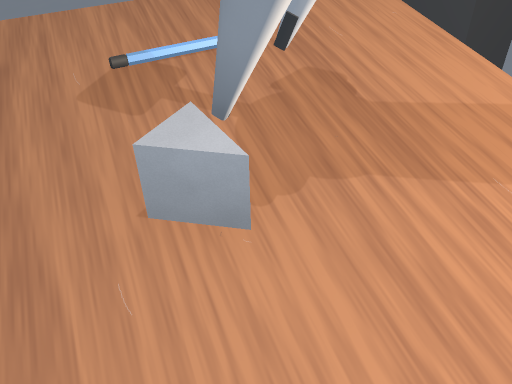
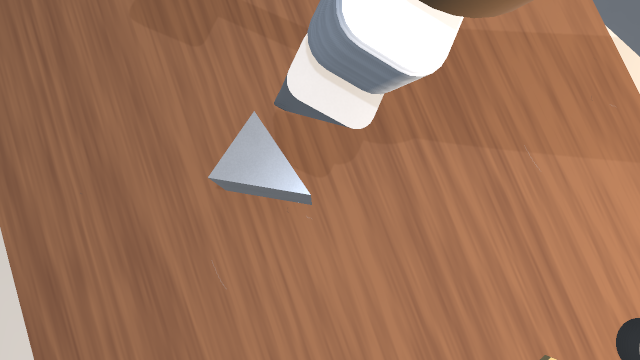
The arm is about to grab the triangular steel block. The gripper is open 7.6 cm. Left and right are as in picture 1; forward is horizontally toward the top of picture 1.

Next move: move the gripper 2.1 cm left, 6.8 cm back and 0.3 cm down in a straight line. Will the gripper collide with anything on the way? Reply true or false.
true
